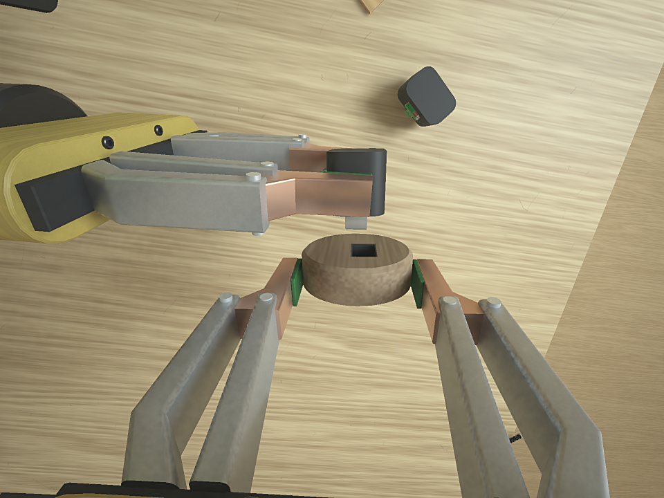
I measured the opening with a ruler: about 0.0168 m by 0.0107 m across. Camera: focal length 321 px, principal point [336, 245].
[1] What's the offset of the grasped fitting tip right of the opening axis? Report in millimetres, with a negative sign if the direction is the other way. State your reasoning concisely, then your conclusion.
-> Tip at [356, 225], opening at [363, 249]
Gap along the axis ≈ 11.3 mm
Pushed straight in, it lands at [356, 248]
Its miss has a component of 7.1 px left
Scale that way ≈ 2.15 px/mm
Offset = 7.1 / 2.15 = 3.3 mm
=> -3.3

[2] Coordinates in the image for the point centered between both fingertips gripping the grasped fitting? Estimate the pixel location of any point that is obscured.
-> [371, 178]

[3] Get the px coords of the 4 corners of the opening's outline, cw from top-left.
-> [352, 244], [374, 244], [376, 256], [351, 256]

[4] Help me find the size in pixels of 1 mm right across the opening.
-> 2.2

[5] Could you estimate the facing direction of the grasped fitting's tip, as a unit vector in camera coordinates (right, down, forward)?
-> [0.01, 0.95, 0.32]

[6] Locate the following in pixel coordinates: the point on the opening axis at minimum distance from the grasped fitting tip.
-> [364, 226]
